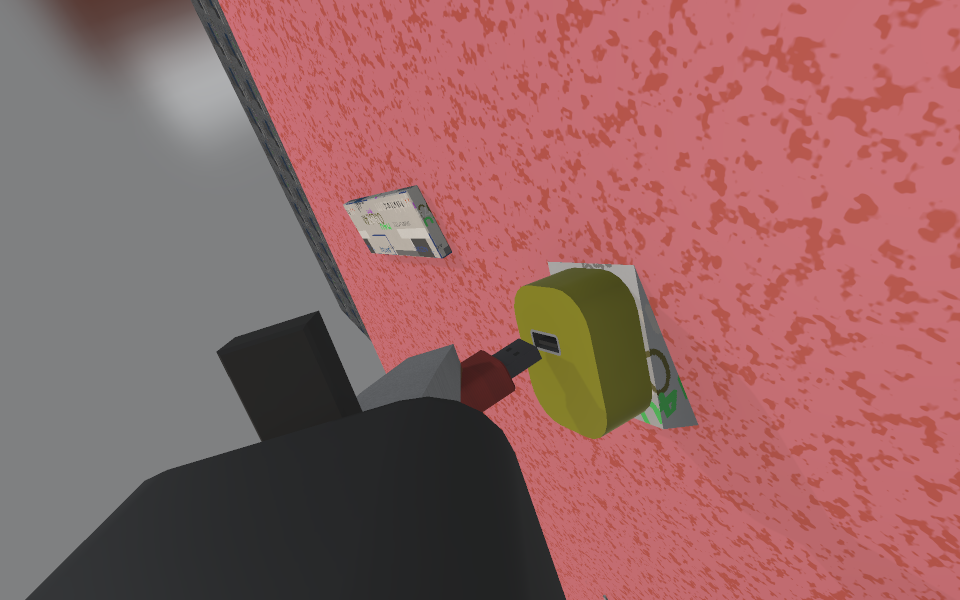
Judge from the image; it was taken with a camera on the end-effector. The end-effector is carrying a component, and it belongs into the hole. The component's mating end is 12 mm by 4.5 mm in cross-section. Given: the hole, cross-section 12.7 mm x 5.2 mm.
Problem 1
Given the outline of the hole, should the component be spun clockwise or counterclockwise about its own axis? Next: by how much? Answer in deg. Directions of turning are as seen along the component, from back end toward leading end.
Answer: counterclockwise, 0.4 deg

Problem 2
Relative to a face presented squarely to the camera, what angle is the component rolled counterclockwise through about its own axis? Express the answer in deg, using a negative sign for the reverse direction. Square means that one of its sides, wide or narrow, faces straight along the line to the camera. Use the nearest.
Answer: -26.5

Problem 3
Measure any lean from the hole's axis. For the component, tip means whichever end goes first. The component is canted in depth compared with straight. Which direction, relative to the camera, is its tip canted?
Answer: Toward the camera

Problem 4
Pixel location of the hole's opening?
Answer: (545, 342)

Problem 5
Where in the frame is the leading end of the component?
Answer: (530, 348)

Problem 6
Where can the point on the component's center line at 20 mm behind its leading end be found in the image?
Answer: (476, 382)

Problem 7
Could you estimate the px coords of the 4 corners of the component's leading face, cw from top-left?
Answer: (518, 337), (536, 346), (542, 358), (524, 349)

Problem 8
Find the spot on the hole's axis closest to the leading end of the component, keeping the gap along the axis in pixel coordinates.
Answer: (530, 348)

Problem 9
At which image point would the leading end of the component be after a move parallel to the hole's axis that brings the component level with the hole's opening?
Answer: (545, 341)
